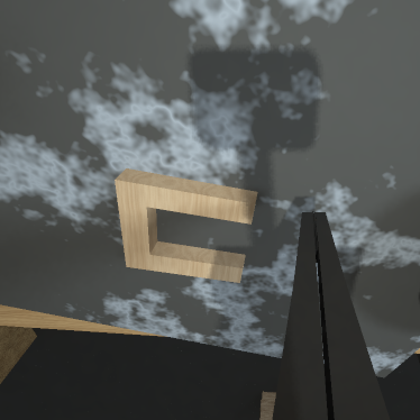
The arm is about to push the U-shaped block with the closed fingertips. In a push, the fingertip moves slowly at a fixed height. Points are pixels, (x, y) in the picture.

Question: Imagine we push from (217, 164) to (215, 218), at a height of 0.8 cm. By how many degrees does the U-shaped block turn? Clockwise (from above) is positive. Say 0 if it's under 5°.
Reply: 15
